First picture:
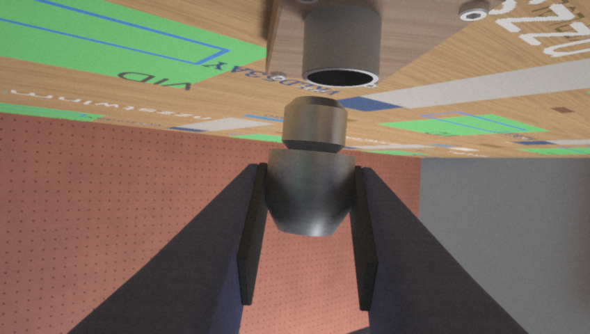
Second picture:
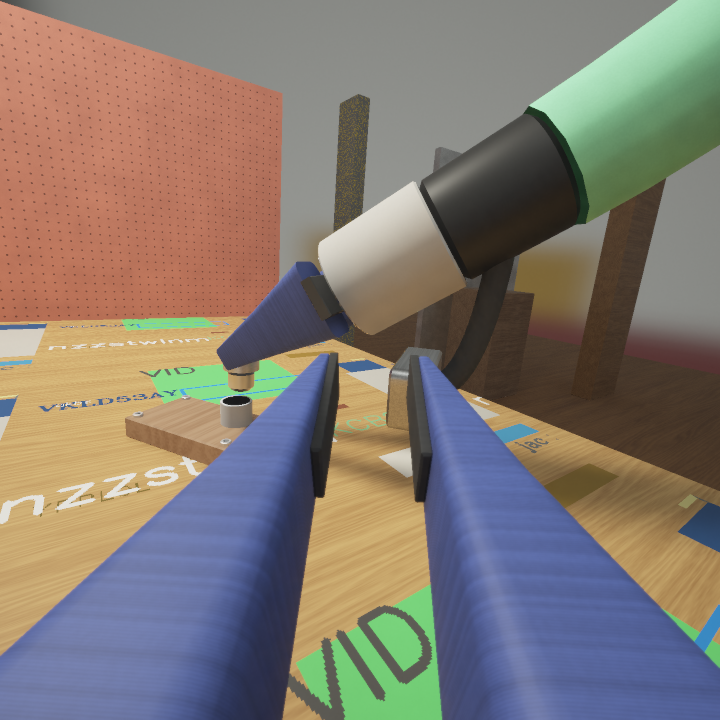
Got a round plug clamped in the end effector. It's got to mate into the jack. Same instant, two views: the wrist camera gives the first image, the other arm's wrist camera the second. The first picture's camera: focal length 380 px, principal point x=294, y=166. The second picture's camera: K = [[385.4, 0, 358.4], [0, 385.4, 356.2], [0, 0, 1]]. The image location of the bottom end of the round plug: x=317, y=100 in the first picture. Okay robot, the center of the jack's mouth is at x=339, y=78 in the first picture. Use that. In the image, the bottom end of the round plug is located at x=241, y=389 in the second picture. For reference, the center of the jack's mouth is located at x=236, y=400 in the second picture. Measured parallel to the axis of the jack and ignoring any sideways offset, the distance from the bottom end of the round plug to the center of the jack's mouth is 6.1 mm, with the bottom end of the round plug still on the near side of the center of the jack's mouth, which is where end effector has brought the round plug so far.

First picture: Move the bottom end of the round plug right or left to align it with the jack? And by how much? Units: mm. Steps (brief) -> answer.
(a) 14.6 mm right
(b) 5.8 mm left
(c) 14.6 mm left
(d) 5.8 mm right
Tip at x=317, y=100, jack at x=339, y=78
Gap along the axis ≈ 6.1 mm
Pushed straight in, it lands at x=318, y=77
Its miss has a component of 21.8 px left
Scale that way ≈ 3.78 px/mm
Offset = 21.8 / 3.78 = 5.8 mm
Final answer: d
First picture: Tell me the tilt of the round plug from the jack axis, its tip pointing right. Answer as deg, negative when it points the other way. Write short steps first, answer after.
Tip at x=317, y=100
30 mm back along its center line: x=306, y=213
If it were straight, that would be at x=311, y=213
The difference has a component of 4.7 px left
At about 3.78 px/mm, that's 4.7 / 3.78 = 1.2 mm
Its tail end leans asin(1.2 / 30) = 2° that way, so its tip points right
Final answer: 2
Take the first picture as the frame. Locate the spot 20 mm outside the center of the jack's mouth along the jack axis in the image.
x=336, y=154
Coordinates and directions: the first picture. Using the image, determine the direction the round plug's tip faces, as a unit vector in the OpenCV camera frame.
[0.09, -1.00, 0.01]
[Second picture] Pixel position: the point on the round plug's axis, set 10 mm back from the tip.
x=241, y=374
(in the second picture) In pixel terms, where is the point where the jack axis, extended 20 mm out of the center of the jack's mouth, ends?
x=236, y=371
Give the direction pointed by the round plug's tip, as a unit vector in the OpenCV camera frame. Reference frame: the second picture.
[-0.08, 0.98, 0.20]
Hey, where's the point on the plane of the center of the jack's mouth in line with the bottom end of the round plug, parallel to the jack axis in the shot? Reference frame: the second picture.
x=241, y=397
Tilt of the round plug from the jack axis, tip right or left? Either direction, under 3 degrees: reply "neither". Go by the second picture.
neither
